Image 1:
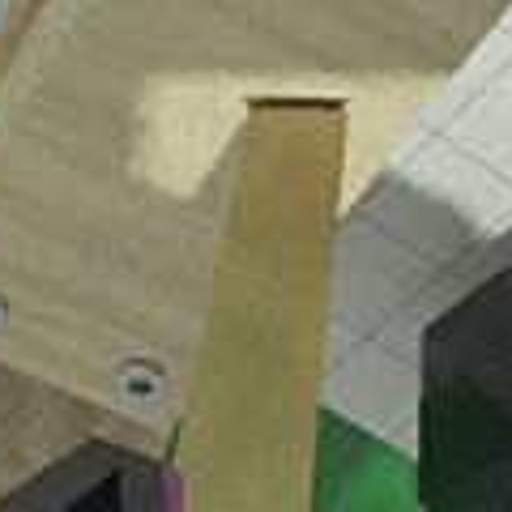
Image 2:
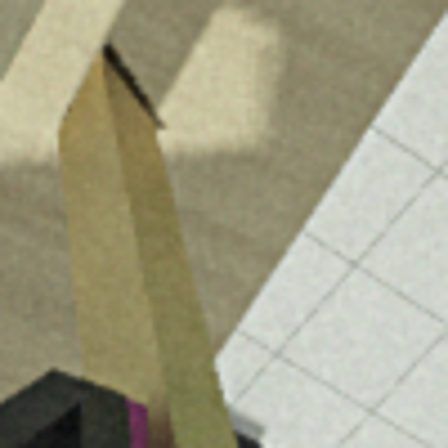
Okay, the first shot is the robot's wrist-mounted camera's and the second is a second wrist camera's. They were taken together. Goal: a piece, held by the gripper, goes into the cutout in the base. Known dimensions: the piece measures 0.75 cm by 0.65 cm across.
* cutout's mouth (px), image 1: [293, 124]
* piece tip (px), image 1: [301, 130]
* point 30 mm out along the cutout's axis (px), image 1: [286, 405]
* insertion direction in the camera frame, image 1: [0.07, -0.58, 0.81]
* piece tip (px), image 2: [103, 101]
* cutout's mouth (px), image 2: [111, 101]
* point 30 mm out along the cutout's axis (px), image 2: [116, 317]
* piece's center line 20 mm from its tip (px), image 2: [128, 237]
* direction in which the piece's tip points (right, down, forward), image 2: [-0.13, -0.42, 0.90]
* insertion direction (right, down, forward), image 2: [-0.06, -0.39, 0.92]
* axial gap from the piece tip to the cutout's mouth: 0 mm
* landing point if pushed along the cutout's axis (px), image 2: [103, 98]
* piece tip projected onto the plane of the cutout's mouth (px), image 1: [301, 127]
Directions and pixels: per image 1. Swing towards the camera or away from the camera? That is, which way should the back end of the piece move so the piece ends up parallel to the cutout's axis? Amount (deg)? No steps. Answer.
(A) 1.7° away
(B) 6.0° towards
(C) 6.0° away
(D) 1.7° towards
A
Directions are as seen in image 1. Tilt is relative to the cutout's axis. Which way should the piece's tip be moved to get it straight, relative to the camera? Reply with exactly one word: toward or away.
toward
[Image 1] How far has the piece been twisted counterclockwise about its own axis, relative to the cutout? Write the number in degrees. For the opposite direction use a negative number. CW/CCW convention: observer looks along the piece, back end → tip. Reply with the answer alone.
2.7
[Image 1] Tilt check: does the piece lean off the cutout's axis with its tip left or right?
right
